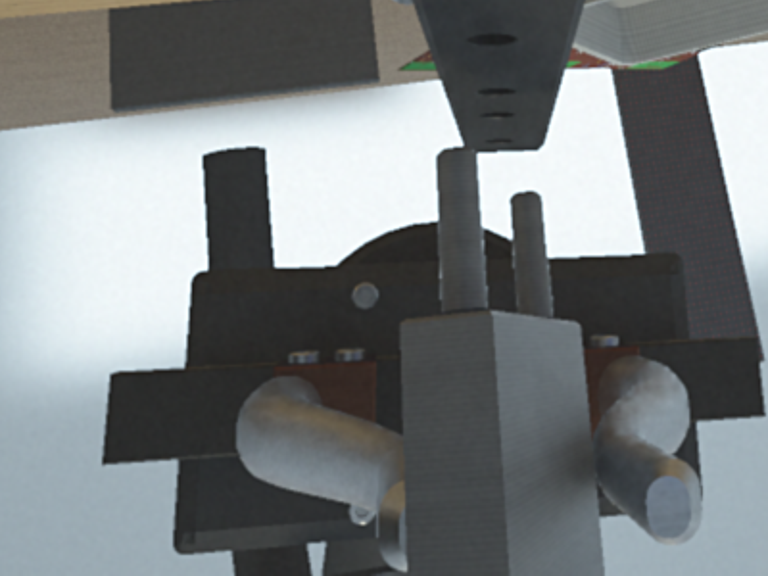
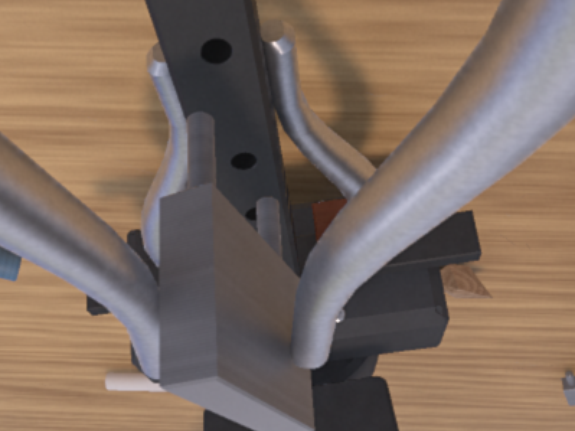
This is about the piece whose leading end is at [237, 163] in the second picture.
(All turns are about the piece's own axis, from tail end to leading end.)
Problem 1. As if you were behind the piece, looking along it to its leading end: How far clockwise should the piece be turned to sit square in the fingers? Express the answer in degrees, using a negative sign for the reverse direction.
24

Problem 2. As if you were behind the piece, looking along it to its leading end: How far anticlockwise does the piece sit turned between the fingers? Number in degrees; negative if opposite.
24

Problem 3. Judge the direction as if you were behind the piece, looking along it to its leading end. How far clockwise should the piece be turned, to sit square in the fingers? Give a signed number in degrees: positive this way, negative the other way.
24

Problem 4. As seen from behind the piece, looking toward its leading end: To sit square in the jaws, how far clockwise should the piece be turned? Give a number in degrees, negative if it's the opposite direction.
24
